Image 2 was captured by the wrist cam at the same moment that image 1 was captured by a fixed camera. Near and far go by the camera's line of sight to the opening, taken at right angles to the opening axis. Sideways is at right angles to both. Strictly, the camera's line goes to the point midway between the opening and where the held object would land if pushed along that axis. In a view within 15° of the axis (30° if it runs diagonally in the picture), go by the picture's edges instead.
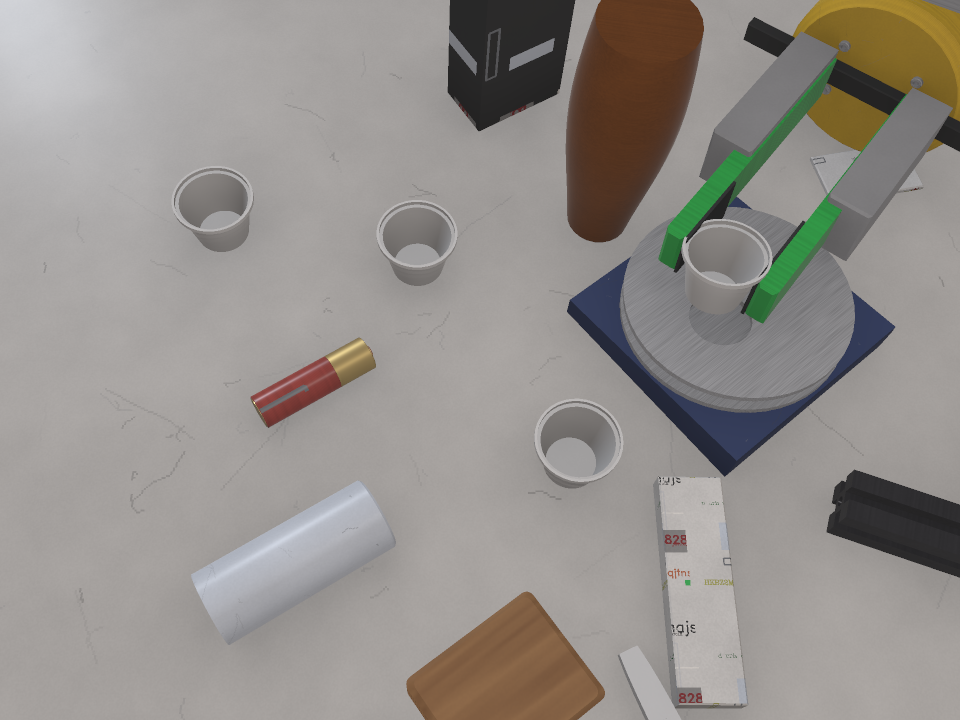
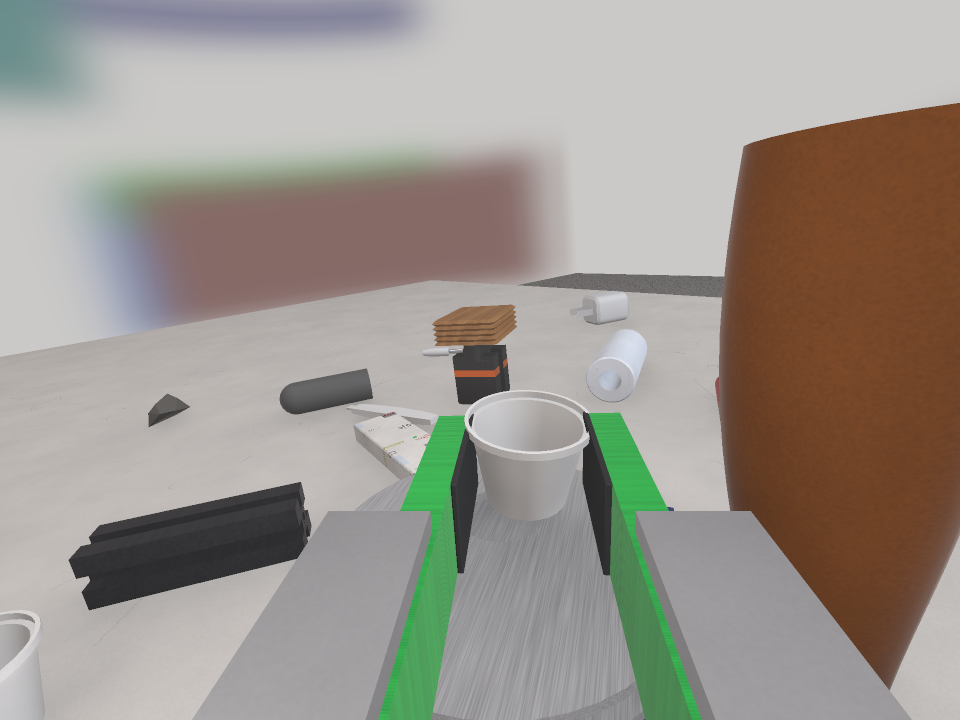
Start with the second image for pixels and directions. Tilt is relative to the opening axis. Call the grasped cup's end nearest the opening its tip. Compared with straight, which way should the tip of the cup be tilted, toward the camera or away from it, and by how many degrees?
Toward the camera, 5°
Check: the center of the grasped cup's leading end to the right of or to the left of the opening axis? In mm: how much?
right, 7.2 mm
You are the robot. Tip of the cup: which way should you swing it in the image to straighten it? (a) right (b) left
a
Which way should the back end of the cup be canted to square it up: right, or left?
It should be canted left.
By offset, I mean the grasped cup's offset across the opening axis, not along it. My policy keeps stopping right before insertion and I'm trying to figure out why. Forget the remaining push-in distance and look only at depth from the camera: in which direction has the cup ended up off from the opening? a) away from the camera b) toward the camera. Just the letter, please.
b
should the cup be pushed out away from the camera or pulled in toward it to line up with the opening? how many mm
pushed out away from the camera, 2.9 mm
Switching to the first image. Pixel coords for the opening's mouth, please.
(720, 318)
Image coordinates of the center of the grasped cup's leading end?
(713, 292)
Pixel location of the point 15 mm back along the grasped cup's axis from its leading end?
(721, 267)
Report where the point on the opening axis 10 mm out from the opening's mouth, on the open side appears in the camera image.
(726, 304)
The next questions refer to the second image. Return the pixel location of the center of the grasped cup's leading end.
(525, 493)
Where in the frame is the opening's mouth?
(501, 513)
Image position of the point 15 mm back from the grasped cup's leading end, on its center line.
(527, 448)
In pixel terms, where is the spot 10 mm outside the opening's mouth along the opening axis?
(500, 484)
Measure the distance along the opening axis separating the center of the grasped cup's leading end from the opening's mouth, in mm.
8.7 mm
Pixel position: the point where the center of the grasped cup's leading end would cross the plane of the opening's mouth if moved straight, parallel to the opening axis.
(526, 520)
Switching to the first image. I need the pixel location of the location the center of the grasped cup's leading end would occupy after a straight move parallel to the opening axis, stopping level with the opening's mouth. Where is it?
(708, 304)
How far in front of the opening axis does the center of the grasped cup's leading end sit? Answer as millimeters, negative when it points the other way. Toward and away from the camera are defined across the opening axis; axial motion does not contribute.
-4.5
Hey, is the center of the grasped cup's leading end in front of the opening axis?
no
